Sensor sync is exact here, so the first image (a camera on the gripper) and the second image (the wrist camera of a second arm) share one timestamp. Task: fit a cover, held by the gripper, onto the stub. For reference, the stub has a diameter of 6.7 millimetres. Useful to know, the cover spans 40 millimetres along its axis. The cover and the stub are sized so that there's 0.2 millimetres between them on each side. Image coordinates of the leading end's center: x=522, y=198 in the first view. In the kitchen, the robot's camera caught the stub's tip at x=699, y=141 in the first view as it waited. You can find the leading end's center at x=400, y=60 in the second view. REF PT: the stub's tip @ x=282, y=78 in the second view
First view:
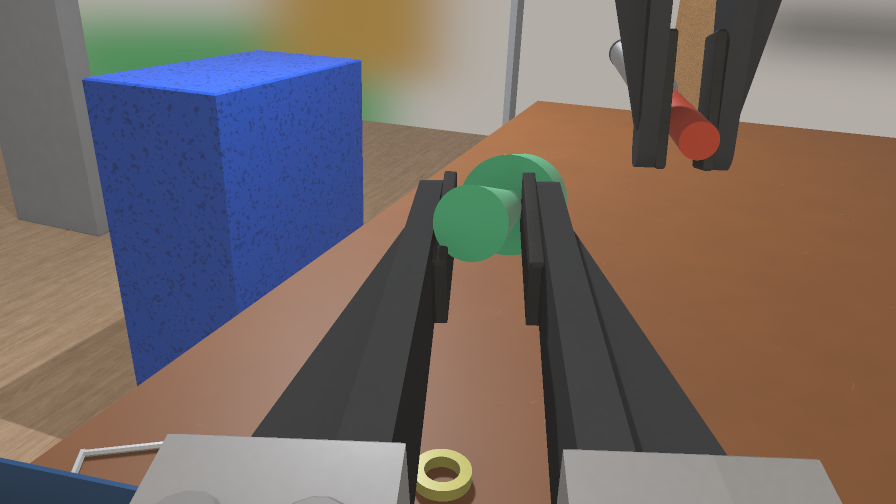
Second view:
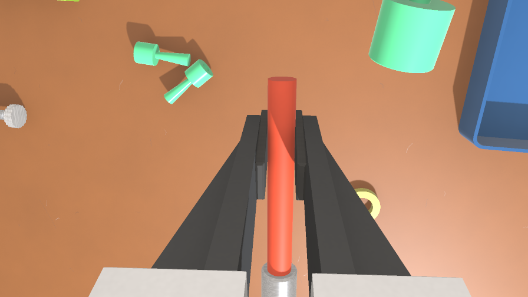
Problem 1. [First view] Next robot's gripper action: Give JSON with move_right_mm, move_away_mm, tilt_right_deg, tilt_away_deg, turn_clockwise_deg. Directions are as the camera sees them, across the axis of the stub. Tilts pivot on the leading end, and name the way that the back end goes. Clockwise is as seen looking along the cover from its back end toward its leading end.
{"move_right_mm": 31.5, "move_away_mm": -0.7, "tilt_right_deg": 2, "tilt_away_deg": 15, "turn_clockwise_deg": 0}
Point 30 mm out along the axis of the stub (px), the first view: x=744, y=193
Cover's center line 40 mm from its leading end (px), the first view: x=470, y=223
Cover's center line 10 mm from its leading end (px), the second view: x=412, y=20
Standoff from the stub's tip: 3 mm
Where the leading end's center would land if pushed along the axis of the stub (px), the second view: x=398, y=72
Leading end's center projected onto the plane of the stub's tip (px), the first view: x=522, y=194
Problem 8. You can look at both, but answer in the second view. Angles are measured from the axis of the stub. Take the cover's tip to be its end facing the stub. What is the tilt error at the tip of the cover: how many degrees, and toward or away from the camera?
12° away from the camera
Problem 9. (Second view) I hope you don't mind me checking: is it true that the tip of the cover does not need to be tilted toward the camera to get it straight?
No
